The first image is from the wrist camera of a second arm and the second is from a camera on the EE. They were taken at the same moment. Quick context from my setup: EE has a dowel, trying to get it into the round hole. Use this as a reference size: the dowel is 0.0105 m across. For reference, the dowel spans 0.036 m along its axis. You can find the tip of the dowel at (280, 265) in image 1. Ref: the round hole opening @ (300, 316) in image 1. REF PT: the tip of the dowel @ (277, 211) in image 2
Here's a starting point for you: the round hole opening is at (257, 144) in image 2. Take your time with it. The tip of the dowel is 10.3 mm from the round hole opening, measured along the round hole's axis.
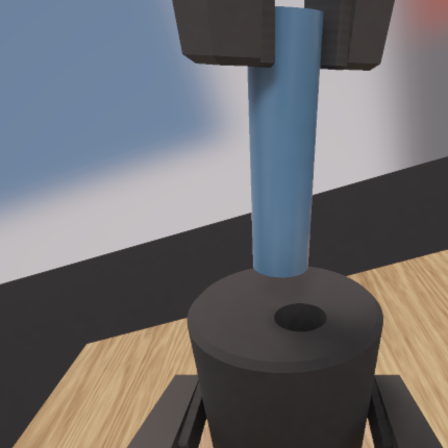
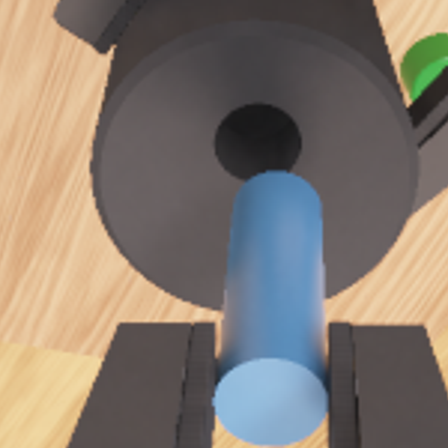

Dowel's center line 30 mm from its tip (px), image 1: (283, 66)
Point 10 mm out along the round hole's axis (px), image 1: (300, 271)
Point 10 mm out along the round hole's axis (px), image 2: (259, 182)
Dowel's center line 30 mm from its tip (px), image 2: (272, 365)
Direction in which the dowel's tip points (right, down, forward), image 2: [0.02, -0.57, 0.82]
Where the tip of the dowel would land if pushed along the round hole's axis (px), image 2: (274, 170)
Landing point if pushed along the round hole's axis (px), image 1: (281, 312)

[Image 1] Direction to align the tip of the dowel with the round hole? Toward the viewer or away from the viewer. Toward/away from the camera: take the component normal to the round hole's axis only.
Toward

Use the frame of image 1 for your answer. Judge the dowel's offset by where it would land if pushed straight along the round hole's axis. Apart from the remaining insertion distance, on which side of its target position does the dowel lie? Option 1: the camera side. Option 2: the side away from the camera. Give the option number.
2

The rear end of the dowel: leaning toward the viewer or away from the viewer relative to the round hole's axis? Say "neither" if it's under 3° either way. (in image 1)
neither

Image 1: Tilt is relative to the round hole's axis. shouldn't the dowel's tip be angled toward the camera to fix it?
no

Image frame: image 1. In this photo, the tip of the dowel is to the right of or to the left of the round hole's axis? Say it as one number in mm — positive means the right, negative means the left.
-3.8

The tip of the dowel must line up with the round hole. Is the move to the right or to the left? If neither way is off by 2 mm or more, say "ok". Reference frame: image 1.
Right

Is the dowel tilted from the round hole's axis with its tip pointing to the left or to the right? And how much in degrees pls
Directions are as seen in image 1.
Left, 2°

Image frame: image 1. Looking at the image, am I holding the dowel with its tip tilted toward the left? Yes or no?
Yes
